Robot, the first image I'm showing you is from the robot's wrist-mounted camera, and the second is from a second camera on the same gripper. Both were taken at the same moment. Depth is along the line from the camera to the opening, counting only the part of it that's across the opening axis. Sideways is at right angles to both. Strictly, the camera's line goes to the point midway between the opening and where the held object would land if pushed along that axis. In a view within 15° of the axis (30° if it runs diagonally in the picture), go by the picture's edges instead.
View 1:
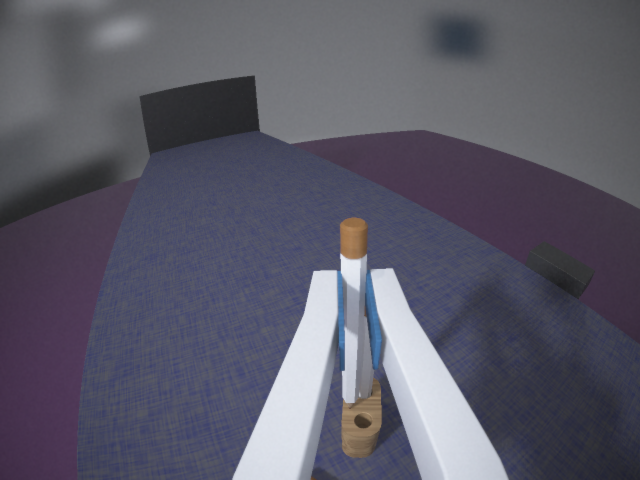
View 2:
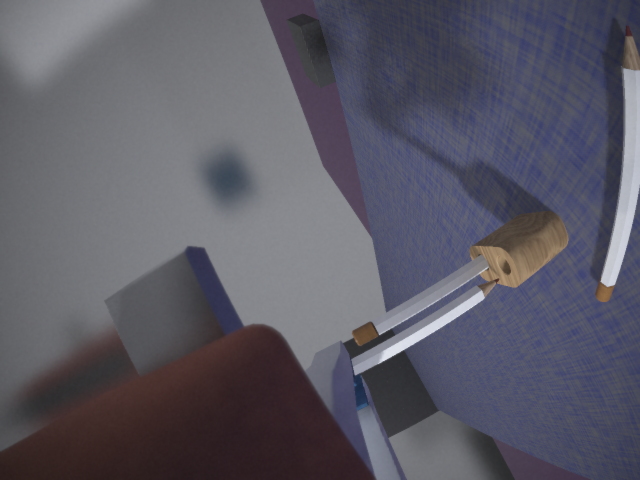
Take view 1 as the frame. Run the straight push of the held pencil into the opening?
No. Move the held pencil 8.9 mm right and 7.6 mm towards the camera. Then push it straight in.
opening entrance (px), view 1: (363, 420)
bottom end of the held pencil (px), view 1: (350, 408)
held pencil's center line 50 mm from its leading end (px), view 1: (351, 362)
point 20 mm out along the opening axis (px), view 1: (365, 405)
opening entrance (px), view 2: (503, 265)
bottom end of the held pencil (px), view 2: (499, 278)
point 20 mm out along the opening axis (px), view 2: (475, 285)
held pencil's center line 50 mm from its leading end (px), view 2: (425, 327)
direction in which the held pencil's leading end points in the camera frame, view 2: [0.88, -0.47, 0.02]
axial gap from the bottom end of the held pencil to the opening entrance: 1.2 mm
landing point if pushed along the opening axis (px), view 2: (500, 277)
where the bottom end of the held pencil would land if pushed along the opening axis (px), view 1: (350, 409)
